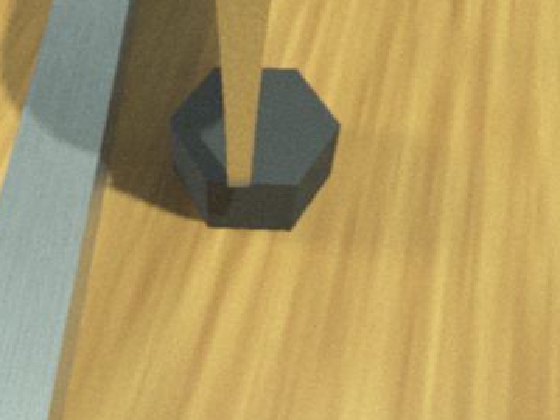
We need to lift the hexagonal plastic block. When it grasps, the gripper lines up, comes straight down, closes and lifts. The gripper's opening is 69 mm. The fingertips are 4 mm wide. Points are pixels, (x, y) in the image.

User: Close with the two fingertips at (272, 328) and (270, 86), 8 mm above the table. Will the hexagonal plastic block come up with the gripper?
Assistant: Yes.
